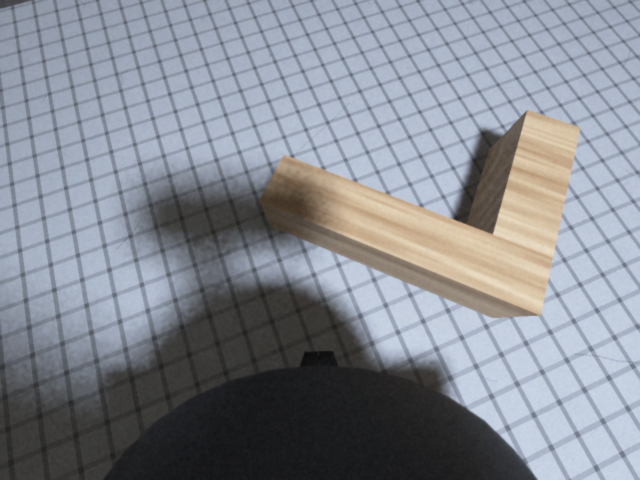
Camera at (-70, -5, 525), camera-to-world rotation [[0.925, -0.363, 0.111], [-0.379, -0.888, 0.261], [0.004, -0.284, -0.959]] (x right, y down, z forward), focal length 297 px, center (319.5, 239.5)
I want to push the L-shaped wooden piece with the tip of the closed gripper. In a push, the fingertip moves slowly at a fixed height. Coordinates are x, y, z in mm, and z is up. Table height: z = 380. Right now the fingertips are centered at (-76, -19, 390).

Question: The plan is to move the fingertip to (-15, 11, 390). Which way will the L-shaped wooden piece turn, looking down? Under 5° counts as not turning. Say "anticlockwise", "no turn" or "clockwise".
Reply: no turn
